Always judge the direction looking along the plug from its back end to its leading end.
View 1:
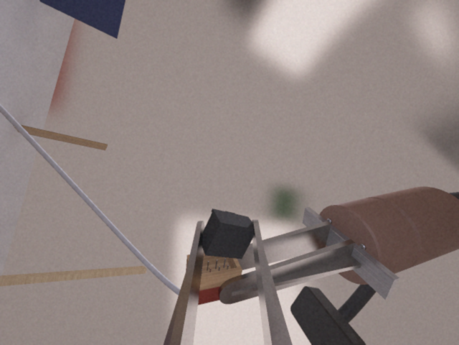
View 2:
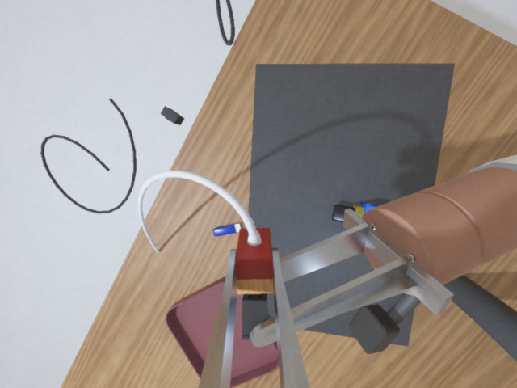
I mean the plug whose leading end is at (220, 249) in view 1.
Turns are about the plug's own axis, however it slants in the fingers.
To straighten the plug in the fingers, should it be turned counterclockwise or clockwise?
Clockwise
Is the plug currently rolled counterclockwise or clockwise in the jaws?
Counterclockwise
